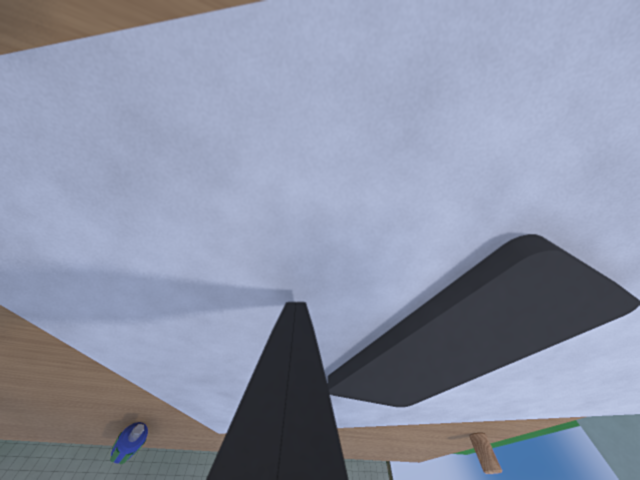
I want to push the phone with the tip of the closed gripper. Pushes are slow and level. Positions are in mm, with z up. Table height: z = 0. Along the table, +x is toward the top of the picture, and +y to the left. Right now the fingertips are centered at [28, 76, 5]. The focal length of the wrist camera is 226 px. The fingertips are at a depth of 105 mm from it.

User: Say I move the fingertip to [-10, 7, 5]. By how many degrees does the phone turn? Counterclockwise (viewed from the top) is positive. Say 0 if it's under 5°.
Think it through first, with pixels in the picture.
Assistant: The push goes from [296, 307] to [422, 346].
In the picture, it goes mostly right.
The center of mass is at [442, 352].
The push's line passes through the center of mass.
Pushing right, through the center of mass, slides it with almost no turn.
Answer: 0

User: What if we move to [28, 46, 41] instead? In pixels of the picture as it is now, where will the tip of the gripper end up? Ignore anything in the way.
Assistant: [378, 396]

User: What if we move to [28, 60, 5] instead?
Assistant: [331, 307]

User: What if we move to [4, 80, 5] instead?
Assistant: [292, 335]

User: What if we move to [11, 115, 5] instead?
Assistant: [223, 328]
